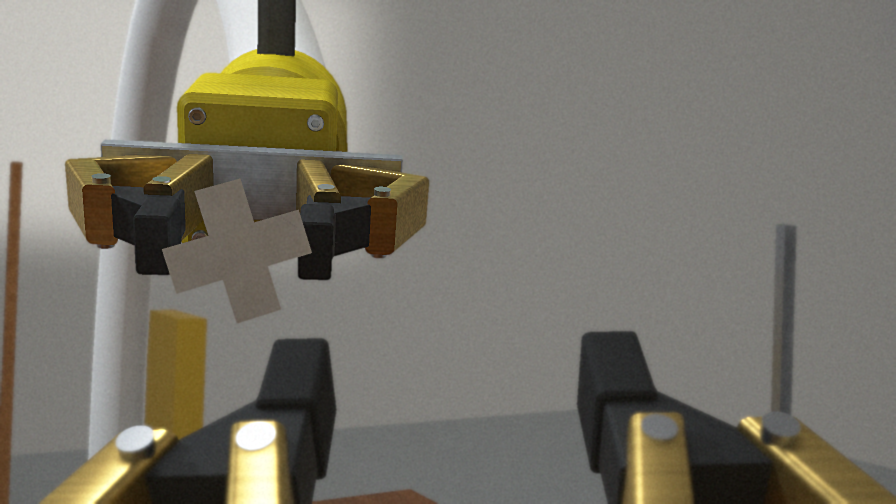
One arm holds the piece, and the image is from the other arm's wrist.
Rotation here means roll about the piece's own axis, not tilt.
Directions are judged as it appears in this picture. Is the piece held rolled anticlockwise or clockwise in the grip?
Anticlockwise
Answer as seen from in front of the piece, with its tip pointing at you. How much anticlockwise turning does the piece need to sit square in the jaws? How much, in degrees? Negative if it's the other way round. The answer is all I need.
-19
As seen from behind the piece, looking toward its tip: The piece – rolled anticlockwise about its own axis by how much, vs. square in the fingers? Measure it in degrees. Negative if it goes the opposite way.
-19
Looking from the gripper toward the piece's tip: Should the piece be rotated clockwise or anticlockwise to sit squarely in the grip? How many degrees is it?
Anticlockwise, 19 deg
